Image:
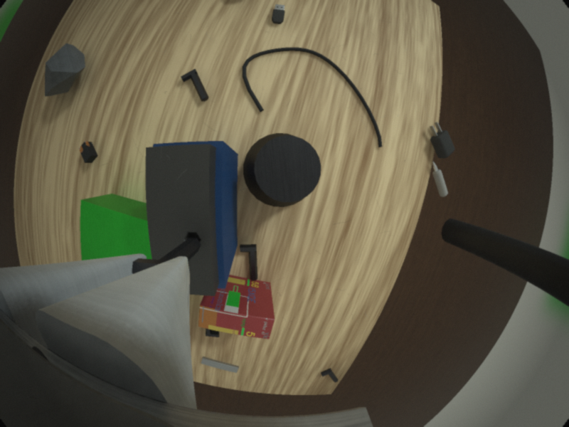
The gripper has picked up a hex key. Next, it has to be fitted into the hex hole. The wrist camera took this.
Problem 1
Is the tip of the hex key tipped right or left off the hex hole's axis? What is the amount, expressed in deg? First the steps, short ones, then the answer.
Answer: Tip at (194, 244)
20 mm back along its center line: (180, 255)
If it were straight, that would be at (183, 256)
The difference has a component of 2.8 px left
At about 1.79 px/mm, that's 2.8 / 1.79 = 1.6 mm
Its tail end leans asin(1.6 / 20) = 5° that way, so its tip points right
Answer: 5° right
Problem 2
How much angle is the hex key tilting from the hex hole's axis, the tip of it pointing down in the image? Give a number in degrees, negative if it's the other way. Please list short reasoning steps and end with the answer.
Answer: Tip at (194, 244)
20 mm back along its center line: (180, 255)
If it were straight, that would be at (183, 256)
The difference has a component of 1.0 px up in the image
At about 1.86 px/mm, that's 1.0 / 1.86 = 0.5 mm
Its tail end leans asin(0.5 / 20) = 1° that way, so its tip points down in the image
Answer: 1
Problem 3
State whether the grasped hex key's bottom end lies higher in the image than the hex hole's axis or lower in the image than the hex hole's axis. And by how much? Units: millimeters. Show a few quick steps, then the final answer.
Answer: Tip at (194, 244), hex hole at (192, 240)
Gap along the axis ≈ 2.0 mm
Pushed straight in, it lands at (195, 243)
Its miss has a component of 3.3 px down in the image
Scale that way ≈ 1.6 px/mm
Offset = 3.3 / 1.6 = 2.1 mm
Answer: 2.1 mm lower
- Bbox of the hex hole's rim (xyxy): [185, 232, 199, 247]
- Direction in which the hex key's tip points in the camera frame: [-0.03, -0.16, 0.99]
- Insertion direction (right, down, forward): [-0.11, -0.18, 0.98]
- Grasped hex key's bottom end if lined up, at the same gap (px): (191, 241)
